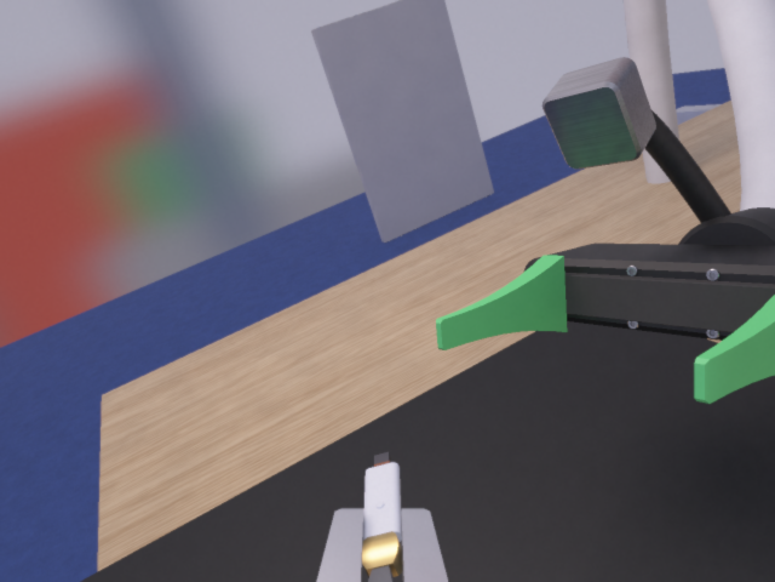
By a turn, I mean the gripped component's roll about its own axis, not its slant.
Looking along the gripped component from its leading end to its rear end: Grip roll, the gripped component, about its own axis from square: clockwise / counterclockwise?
clockwise
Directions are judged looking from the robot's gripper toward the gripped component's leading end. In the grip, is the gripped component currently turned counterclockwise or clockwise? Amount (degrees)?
counterclockwise, 18°
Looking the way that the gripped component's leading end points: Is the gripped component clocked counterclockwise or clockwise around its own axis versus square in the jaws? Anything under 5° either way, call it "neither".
counterclockwise
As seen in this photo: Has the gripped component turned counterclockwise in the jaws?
yes
